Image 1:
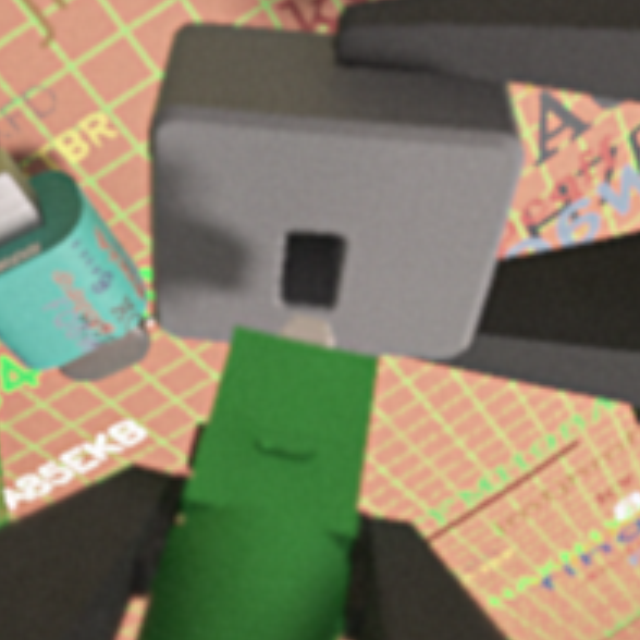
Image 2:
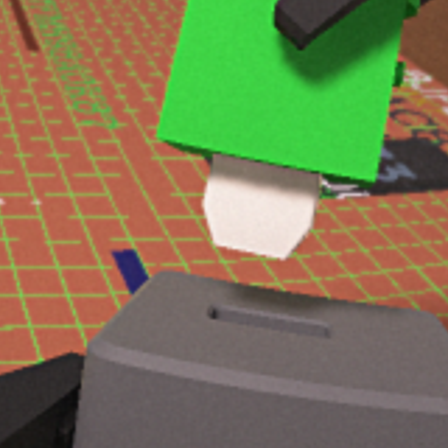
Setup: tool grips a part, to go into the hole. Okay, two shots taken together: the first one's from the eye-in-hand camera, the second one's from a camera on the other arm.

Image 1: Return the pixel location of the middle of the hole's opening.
x=310, y=272

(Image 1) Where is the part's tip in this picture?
x=305, y=340

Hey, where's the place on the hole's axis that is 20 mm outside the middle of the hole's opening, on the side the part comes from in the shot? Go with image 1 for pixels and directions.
x=304, y=397

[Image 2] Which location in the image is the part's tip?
x=251, y=251

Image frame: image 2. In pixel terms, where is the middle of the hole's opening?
x=270, y=320

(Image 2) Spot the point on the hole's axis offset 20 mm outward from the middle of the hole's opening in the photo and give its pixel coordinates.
x=297, y=166

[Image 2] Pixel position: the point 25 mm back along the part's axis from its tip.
x=291, y=59

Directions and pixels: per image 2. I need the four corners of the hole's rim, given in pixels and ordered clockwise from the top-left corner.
x=214, y=303, x=328, y=322, x=331, y=337, x=208, y=317

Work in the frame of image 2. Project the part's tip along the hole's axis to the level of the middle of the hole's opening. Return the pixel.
x=240, y=315

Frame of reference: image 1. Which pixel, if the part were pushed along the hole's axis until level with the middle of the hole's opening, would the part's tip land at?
x=307, y=291

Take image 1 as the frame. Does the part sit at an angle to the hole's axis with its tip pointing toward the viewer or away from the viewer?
Away

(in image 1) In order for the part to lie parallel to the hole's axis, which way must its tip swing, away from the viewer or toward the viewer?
Toward

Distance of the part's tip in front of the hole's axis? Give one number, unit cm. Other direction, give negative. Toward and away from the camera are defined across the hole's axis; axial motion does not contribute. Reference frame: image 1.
-0.38

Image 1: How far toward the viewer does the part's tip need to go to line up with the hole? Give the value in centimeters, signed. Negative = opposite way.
0.38

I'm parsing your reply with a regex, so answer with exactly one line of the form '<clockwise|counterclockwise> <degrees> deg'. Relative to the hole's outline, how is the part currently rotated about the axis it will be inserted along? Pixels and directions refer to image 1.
clockwise 4 deg

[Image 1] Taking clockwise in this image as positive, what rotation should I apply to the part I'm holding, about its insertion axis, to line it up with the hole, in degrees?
-4°
